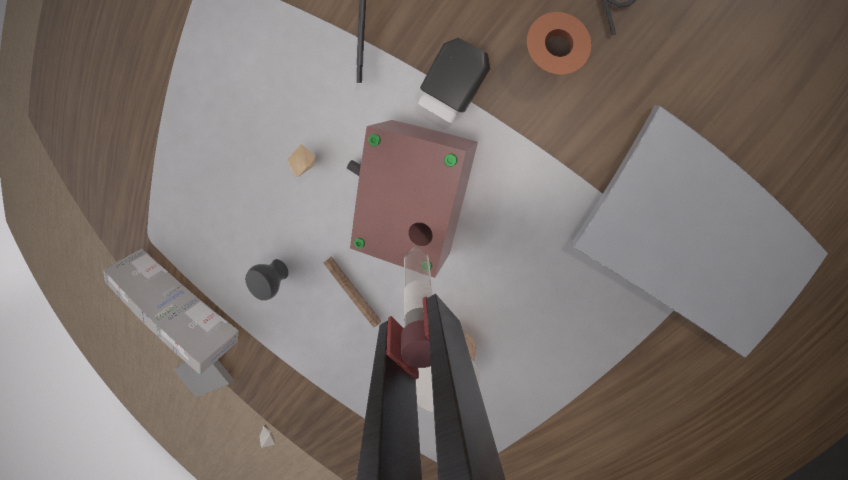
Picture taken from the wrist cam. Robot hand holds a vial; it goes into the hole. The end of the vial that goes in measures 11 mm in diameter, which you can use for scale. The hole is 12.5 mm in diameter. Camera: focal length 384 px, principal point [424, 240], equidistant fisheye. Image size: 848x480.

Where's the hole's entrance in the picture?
[420, 234]
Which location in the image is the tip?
[415, 249]
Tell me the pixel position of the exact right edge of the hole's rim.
[432, 235]
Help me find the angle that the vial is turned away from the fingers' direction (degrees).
0.0°
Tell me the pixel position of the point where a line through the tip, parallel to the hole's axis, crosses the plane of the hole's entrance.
[423, 239]
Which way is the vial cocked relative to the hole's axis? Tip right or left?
left
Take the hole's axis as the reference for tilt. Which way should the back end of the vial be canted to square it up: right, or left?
It should be canted left.
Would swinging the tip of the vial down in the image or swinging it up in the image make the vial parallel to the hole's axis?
down
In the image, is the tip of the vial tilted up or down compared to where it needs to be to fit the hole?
up
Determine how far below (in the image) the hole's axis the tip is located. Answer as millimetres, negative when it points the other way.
2.4
